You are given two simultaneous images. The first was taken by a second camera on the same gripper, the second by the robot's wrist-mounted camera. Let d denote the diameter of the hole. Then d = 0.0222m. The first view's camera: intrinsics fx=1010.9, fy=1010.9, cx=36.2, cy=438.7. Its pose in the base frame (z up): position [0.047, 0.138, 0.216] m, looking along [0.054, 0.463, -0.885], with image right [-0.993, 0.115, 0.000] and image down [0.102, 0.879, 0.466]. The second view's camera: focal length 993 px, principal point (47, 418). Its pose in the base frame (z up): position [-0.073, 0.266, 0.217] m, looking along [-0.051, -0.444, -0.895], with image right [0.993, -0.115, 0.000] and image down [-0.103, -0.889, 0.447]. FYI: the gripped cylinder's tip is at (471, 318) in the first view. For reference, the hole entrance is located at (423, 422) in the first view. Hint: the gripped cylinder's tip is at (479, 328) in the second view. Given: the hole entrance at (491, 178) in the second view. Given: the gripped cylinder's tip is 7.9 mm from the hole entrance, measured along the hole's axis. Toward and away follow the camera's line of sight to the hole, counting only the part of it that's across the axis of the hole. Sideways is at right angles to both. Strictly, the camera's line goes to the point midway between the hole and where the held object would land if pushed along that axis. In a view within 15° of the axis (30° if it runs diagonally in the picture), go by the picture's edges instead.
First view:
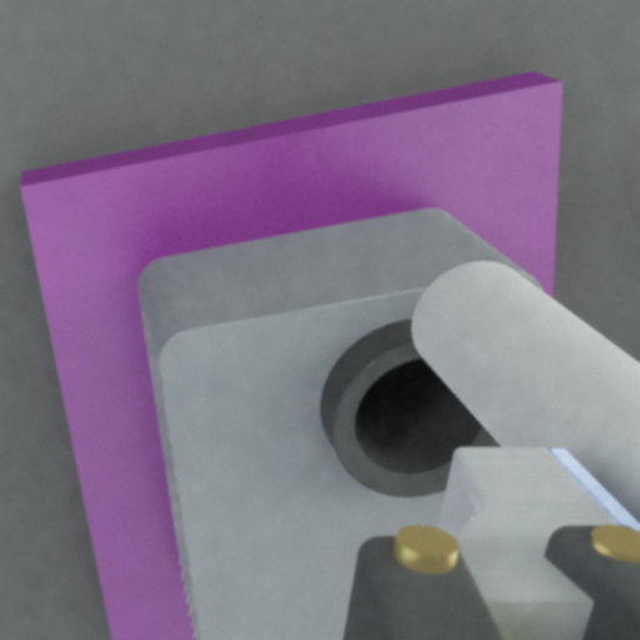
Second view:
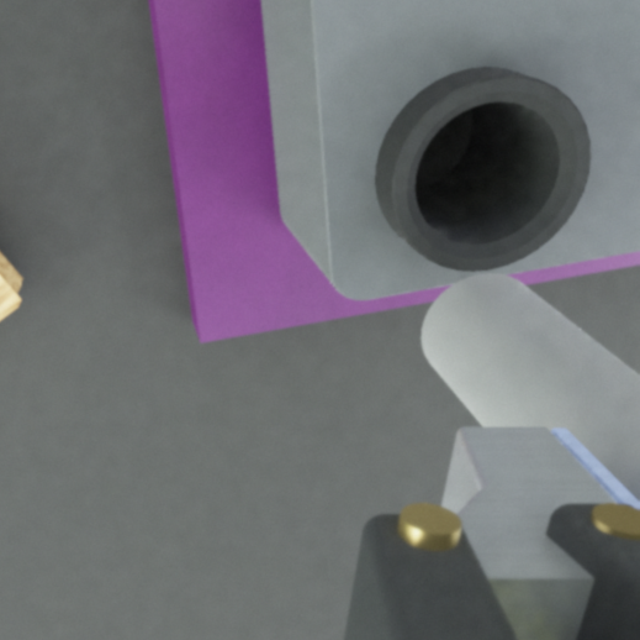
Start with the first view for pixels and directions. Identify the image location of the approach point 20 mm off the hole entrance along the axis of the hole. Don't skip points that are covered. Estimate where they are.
(468, 481)

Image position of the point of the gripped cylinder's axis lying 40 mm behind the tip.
(604, 441)

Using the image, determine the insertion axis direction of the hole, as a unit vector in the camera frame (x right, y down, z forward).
[0.00, -0.47, 0.88]

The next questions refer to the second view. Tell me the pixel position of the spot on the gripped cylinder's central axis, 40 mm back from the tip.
(604, 449)

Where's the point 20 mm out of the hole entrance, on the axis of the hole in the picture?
(550, 211)

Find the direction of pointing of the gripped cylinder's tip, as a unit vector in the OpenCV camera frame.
[0.01, -0.45, 0.89]

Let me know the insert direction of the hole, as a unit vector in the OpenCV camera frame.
[0.00, -0.45, 0.89]

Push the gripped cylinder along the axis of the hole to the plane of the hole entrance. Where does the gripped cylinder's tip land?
(460, 310)

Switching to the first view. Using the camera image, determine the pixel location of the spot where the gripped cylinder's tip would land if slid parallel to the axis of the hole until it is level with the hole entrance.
(452, 300)

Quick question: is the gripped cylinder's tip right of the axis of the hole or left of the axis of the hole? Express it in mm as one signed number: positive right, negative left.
16

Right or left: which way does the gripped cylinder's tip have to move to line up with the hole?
Left

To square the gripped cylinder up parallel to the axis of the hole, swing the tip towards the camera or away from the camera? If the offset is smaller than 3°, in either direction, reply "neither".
neither

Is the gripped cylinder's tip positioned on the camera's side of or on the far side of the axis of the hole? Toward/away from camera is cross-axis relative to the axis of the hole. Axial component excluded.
Camera's side

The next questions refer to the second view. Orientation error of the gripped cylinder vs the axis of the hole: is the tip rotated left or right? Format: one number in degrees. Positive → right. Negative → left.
1
